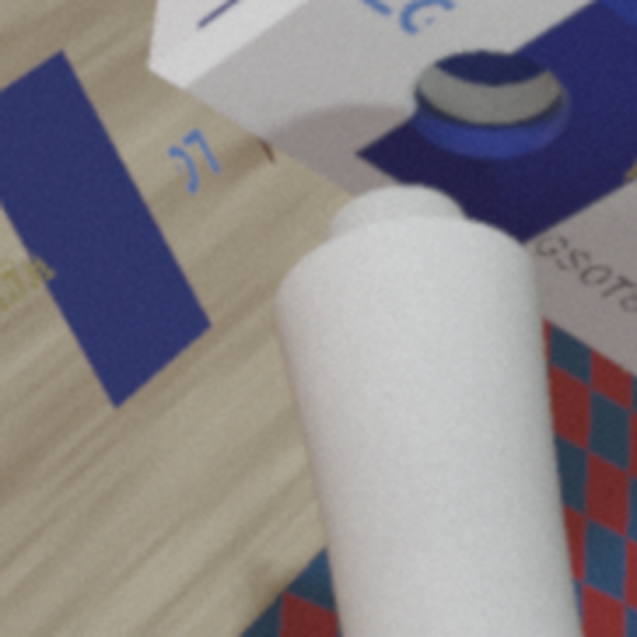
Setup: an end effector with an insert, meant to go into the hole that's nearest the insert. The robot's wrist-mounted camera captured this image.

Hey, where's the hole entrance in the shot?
(487, 105)

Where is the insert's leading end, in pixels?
(394, 230)

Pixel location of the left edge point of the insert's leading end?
(325, 236)

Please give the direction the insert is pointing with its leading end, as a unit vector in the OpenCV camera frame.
[-0.15, -0.83, 0.53]

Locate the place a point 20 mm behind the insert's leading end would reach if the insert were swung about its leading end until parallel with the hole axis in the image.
(372, 487)

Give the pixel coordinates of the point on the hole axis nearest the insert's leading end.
(480, 212)

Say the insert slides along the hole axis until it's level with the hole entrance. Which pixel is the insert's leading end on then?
(403, 124)

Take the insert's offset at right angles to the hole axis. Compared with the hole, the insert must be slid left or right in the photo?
Right

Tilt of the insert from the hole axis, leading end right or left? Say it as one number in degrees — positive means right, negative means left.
-11

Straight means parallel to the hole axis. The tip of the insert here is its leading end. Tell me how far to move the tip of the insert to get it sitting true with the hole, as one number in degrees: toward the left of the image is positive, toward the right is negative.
-11°

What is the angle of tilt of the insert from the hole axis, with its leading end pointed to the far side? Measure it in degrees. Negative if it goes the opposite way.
+1

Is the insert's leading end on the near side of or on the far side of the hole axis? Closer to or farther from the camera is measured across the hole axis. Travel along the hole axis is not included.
far side

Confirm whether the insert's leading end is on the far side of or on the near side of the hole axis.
far side

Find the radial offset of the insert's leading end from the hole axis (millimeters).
6
